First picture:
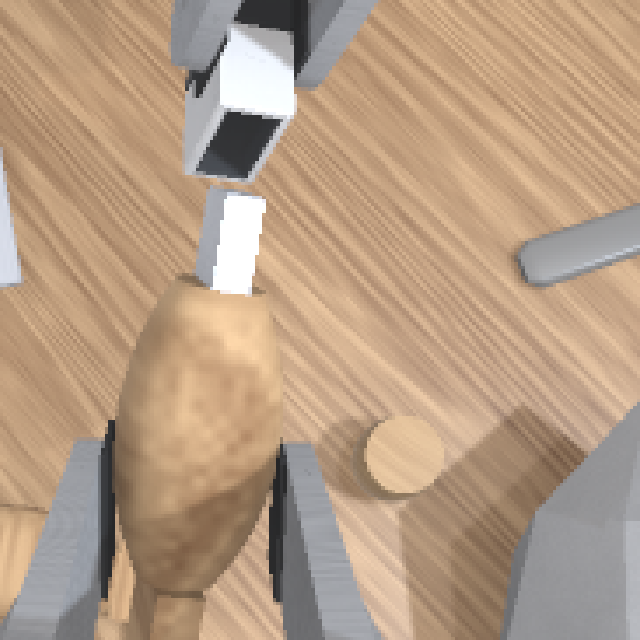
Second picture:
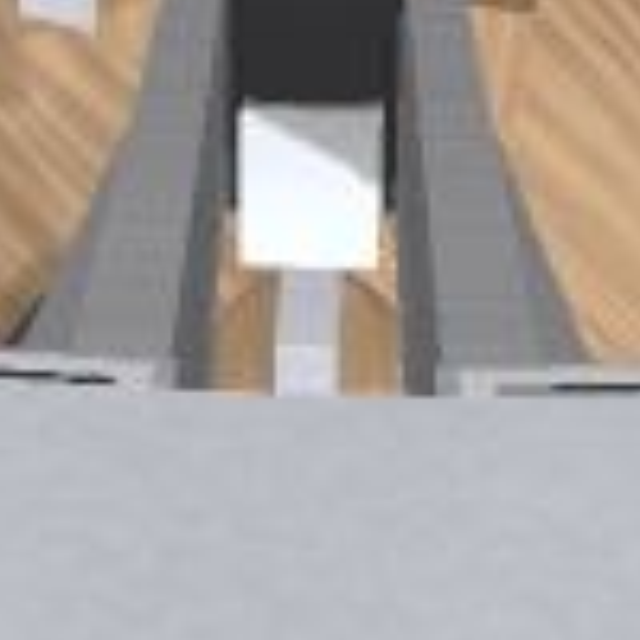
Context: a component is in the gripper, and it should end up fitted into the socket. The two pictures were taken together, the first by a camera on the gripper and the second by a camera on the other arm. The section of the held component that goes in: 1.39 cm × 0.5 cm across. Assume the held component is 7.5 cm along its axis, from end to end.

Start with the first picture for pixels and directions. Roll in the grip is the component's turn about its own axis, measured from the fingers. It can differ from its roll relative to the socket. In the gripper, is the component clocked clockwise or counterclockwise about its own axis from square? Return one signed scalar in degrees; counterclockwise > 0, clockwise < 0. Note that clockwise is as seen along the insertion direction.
-9.9
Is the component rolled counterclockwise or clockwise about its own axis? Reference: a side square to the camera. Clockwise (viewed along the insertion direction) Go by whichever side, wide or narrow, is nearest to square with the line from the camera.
clockwise
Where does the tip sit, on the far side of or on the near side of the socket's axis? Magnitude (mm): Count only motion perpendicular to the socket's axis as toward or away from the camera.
1 mm to the far side
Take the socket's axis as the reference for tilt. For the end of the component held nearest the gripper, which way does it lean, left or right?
left
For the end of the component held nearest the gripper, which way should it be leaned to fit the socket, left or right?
right
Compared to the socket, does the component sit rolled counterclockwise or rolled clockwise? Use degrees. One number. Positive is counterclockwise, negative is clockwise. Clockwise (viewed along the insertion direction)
2.2
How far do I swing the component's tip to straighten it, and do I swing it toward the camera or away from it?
32.5°, away from the camera
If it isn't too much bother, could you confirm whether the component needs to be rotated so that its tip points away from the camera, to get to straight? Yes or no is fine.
Yes
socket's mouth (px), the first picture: [236, 146]
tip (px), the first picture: [235, 191]
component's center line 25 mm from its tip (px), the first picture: [206, 371]
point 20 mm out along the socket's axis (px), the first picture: [236, 278]
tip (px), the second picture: [310, 276]
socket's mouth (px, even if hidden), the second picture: [309, 214]
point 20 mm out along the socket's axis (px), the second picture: [304, 418]
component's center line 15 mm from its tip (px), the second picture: [308, 353]
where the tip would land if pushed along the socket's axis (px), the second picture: [312, 208]
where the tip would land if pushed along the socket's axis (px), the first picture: [235, 151]
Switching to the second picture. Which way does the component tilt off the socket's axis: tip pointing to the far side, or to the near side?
near side
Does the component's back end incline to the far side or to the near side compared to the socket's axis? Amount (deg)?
33.5 degrees to the far side
